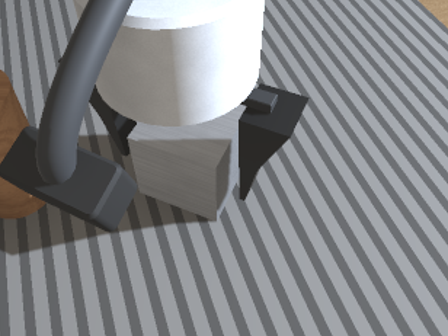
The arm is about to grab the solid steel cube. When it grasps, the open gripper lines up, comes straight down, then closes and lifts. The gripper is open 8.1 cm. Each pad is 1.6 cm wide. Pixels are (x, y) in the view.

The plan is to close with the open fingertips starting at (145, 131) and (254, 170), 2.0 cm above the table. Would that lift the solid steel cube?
Yes.
